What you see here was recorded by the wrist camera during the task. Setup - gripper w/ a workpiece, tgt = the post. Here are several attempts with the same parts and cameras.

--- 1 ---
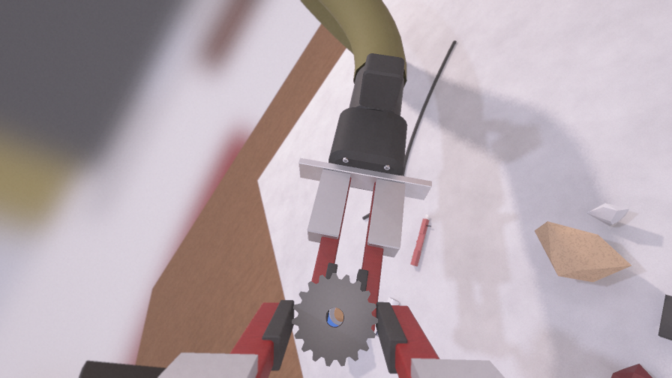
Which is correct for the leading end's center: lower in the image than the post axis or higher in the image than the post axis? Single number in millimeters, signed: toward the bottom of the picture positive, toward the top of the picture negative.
0.4
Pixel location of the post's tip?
(341, 313)
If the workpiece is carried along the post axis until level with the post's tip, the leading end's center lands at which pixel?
(334, 314)
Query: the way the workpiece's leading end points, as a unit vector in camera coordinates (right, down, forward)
[0.00, 0.38, 0.92]

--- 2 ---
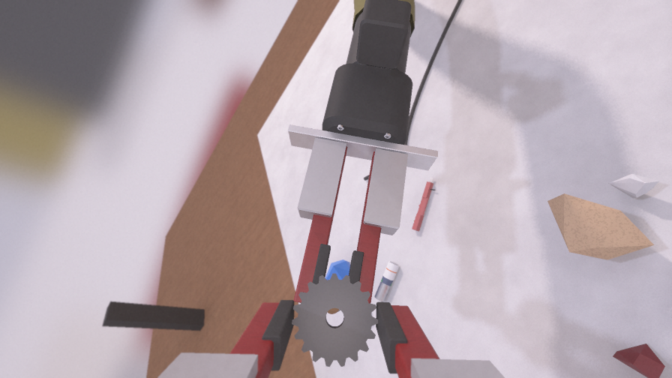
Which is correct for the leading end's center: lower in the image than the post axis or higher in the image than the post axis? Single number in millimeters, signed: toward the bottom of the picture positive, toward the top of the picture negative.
3.4
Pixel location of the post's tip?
(331, 305)
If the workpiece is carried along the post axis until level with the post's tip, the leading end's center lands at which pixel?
(335, 312)
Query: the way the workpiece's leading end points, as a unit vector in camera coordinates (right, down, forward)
[0.02, 0.34, 0.94]

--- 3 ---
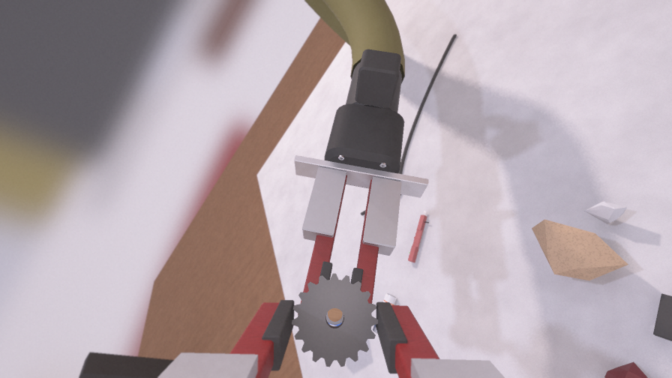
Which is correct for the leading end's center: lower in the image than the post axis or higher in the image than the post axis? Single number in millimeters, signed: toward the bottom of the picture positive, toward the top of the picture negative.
-0.1
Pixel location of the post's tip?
(334, 313)
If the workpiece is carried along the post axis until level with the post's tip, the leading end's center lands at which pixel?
(335, 313)
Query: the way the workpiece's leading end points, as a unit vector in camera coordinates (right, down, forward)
[0.01, 0.33, 0.94]

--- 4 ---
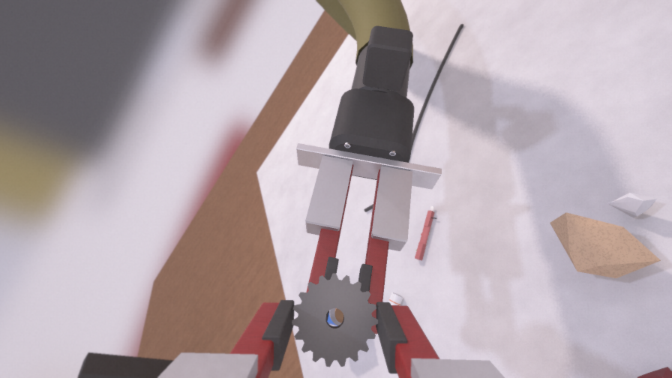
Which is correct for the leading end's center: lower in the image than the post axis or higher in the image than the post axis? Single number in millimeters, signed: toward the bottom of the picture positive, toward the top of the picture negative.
0.8
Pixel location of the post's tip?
(343, 314)
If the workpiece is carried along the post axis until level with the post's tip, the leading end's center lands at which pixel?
(334, 315)
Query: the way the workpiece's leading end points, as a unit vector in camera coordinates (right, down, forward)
[0.01, 0.33, 0.94]

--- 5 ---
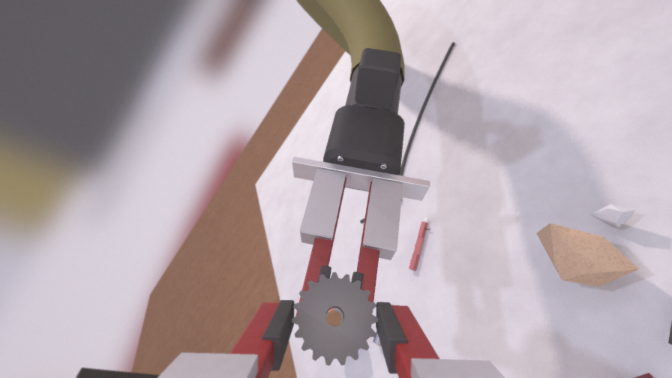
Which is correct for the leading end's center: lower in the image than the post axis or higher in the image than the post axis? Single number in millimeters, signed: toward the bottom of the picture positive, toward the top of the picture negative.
-1.2
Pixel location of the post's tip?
(333, 318)
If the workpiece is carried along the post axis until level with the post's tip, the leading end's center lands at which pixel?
(334, 316)
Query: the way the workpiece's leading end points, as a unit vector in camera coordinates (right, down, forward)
[0.00, 0.44, 0.90]
